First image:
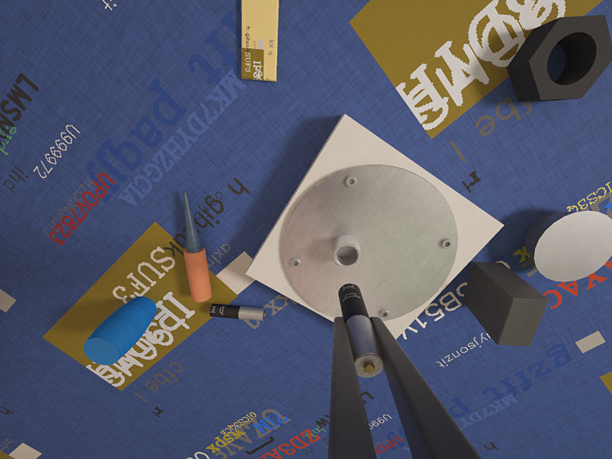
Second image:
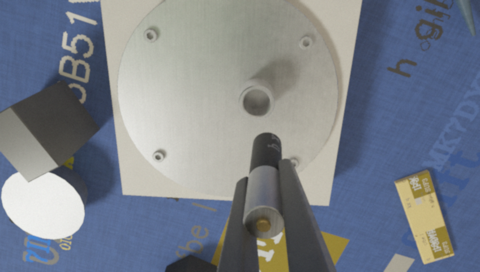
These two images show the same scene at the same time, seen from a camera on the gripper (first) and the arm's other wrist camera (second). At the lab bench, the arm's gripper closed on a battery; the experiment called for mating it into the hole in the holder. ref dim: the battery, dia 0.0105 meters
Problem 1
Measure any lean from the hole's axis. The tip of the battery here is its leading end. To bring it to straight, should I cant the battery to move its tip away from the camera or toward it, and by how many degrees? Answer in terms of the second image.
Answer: Tip away from the camera, 2°

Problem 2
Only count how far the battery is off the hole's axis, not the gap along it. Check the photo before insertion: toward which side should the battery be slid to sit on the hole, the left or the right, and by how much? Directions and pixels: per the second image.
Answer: The left, 4 mm

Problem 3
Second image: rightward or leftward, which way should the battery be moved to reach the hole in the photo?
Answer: leftward

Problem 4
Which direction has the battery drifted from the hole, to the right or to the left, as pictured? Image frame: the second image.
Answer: It has drifted to the right.

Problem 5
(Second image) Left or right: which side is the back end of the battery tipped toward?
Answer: Left

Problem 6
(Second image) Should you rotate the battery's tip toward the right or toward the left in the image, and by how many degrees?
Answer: Toward the left, 3°

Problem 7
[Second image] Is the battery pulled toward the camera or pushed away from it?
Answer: pushed
